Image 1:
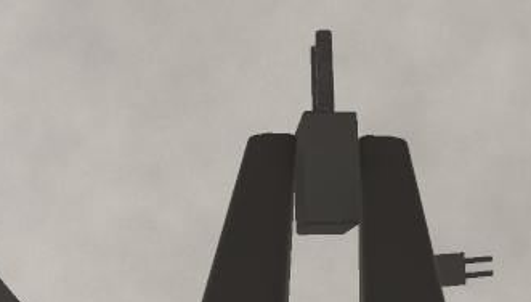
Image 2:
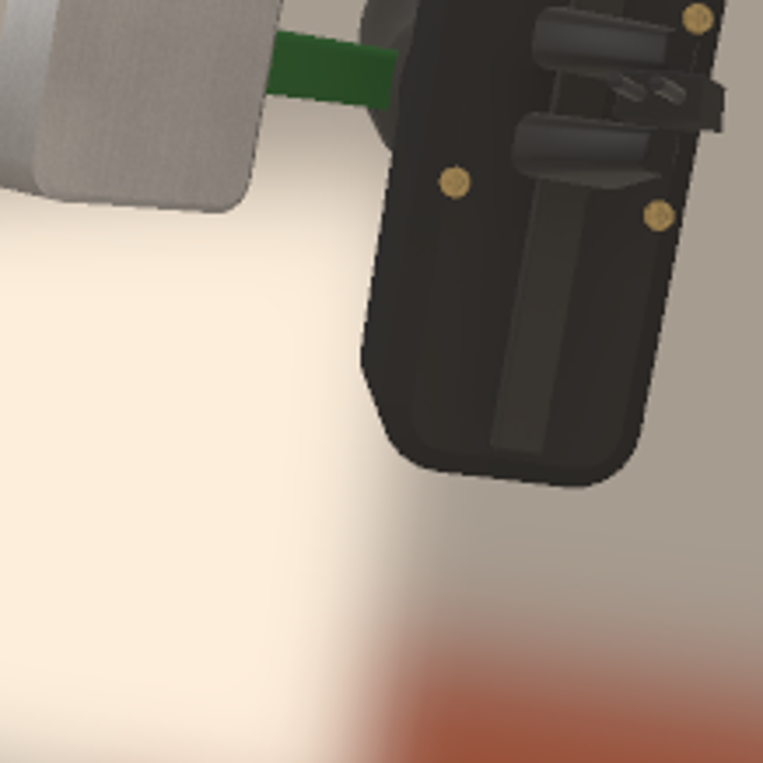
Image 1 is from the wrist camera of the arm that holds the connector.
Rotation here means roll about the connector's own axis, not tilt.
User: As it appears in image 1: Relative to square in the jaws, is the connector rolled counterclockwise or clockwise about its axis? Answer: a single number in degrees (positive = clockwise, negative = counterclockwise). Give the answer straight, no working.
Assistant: 7
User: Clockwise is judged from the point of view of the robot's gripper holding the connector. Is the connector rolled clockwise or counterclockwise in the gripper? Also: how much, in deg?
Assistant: Clockwise, 7°
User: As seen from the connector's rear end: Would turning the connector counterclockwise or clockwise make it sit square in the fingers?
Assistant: Counterclockwise
